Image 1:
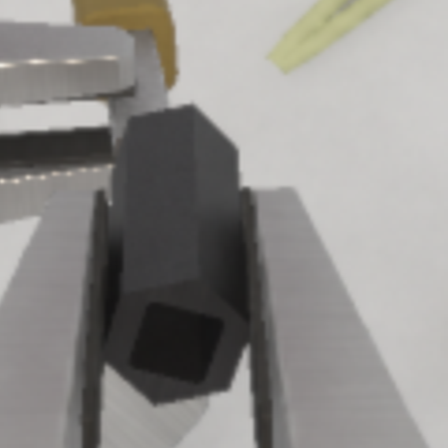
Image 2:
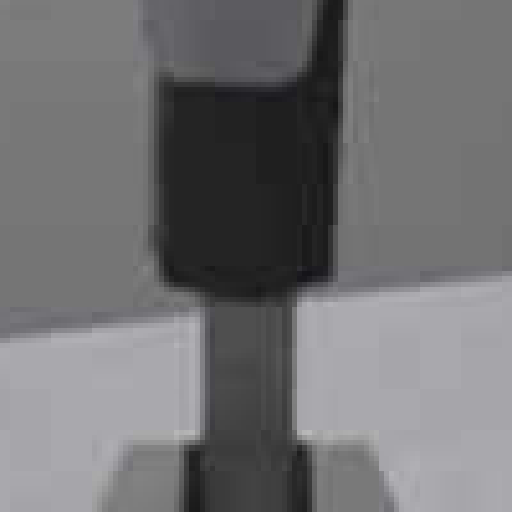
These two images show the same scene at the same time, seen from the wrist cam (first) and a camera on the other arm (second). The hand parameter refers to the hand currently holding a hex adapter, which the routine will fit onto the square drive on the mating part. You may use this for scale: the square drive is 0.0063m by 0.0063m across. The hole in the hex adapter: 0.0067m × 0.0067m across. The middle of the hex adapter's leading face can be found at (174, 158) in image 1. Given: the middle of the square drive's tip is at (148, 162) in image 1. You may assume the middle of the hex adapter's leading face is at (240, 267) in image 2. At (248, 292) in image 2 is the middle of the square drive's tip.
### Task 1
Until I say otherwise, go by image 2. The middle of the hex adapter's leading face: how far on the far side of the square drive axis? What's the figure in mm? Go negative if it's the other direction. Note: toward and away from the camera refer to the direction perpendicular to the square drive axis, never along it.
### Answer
+2.6
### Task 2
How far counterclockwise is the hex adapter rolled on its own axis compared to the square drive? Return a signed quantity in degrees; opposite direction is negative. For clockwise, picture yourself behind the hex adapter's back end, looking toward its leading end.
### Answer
-21
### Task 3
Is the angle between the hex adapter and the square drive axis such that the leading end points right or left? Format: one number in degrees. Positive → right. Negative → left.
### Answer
-2
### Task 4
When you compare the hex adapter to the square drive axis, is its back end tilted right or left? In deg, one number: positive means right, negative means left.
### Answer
+2
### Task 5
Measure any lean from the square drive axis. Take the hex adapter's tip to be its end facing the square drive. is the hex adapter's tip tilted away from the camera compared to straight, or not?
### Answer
yes
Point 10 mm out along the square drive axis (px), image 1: (156, 203)
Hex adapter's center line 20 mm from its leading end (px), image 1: (175, 253)
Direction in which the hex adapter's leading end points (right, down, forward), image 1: [-0.02, -0.49, 0.87]
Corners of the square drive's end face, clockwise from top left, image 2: (200, 278), (295, 278), (297, 307), (198, 307)
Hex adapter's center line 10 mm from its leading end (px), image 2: (245, 124)
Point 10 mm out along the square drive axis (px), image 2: (248, 145)
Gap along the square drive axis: 1.0 mm
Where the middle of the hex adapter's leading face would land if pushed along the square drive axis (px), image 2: (240, 280)
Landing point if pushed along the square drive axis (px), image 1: (173, 155)
